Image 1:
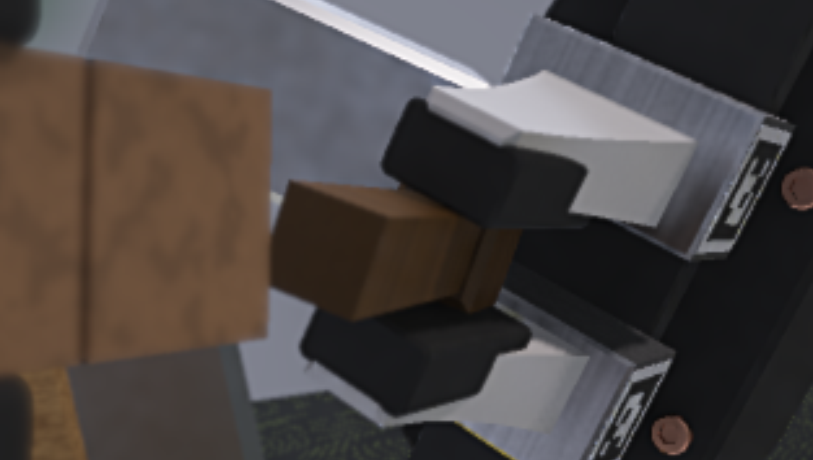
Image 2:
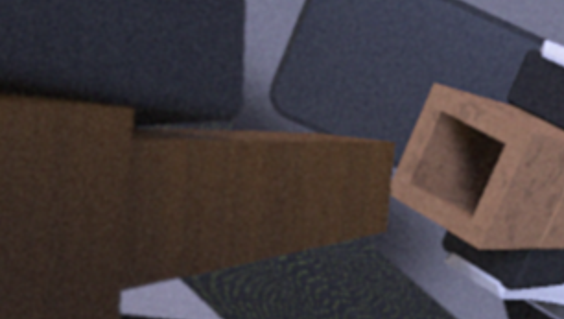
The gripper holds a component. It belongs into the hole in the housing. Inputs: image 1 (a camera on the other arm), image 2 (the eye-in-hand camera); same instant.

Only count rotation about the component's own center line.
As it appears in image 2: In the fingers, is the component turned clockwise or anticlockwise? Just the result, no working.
clockwise
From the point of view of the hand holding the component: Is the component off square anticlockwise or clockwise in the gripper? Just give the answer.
clockwise
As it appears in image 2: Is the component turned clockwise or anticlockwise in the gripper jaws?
clockwise
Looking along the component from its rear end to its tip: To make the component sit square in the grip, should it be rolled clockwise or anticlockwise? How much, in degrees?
7 degrees anticlockwise
